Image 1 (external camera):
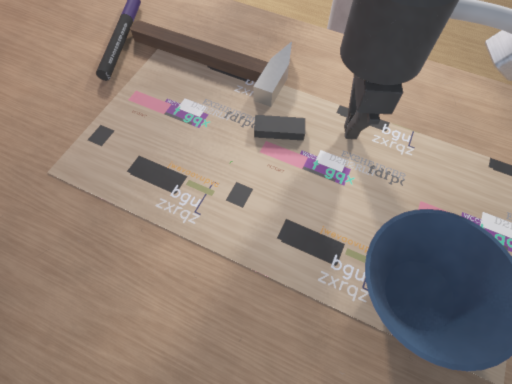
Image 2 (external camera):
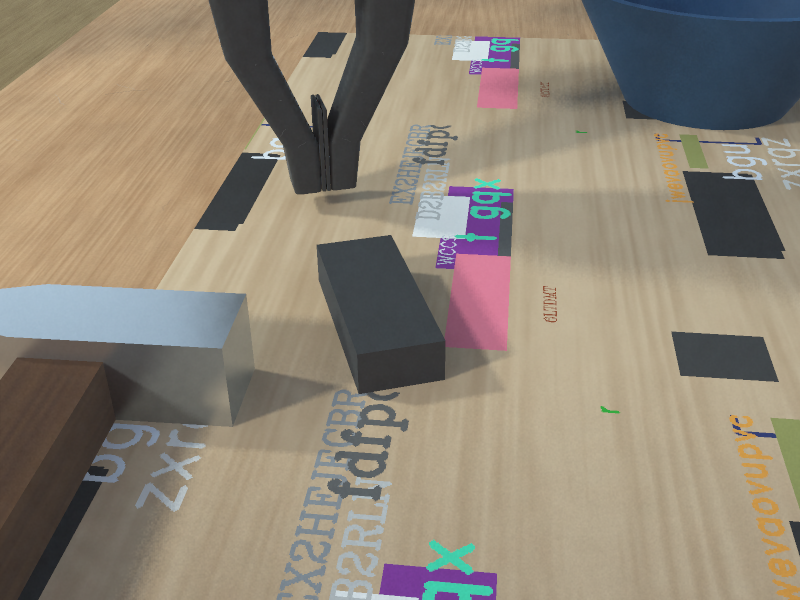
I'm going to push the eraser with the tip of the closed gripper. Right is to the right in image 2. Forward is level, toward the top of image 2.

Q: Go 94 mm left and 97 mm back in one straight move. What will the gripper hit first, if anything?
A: The hammer
